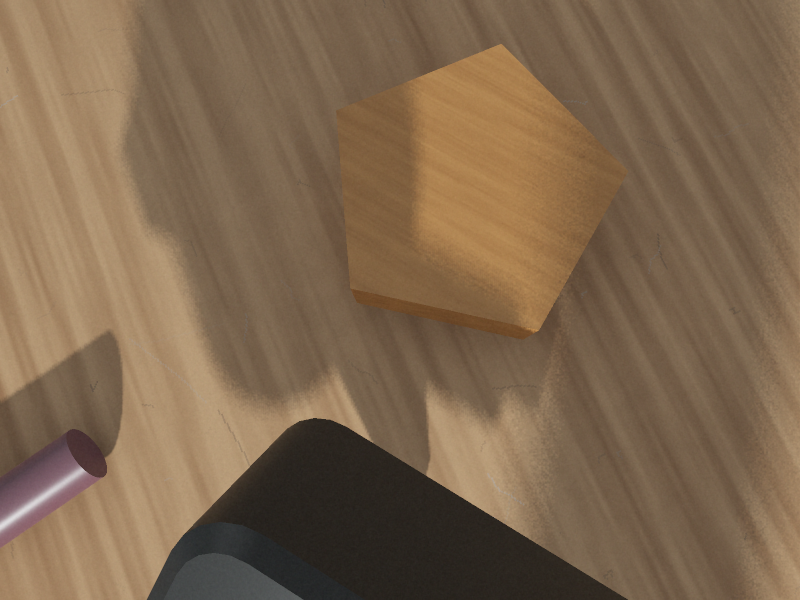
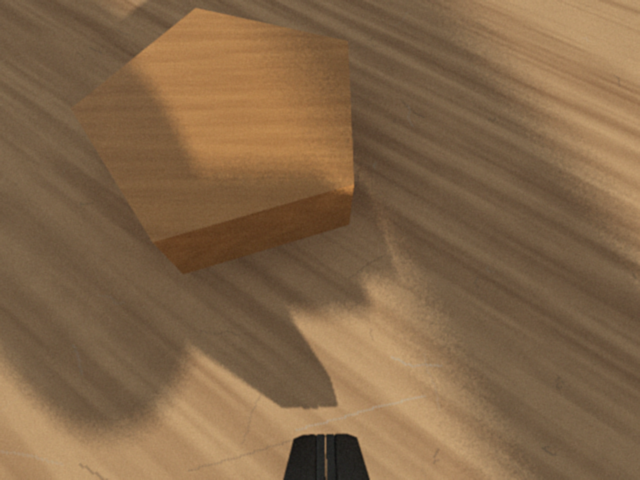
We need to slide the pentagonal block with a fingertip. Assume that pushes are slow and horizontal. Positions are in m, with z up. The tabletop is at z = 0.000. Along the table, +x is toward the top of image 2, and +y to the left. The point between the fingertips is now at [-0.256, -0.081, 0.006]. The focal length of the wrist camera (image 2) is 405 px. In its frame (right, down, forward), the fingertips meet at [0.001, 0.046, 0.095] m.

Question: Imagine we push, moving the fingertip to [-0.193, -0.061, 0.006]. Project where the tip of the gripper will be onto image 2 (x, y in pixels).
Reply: [255, 203]

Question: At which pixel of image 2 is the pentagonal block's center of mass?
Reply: [233, 133]

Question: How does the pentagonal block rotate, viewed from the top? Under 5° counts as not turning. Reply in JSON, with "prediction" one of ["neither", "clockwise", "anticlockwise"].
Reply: {"prediction": "neither"}
